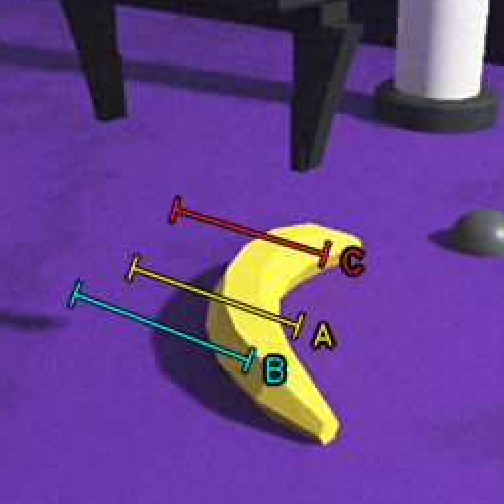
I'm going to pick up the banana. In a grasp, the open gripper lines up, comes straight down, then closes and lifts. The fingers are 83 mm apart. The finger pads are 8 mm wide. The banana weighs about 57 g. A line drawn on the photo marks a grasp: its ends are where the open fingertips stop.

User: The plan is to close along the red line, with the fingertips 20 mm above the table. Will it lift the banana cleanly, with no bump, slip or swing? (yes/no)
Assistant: no
